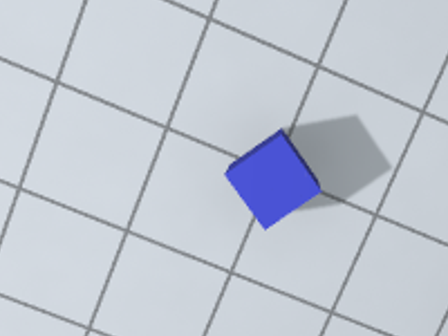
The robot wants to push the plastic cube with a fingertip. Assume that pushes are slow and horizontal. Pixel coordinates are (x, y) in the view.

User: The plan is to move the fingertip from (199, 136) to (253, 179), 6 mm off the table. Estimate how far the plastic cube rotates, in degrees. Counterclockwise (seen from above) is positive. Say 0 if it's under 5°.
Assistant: 40
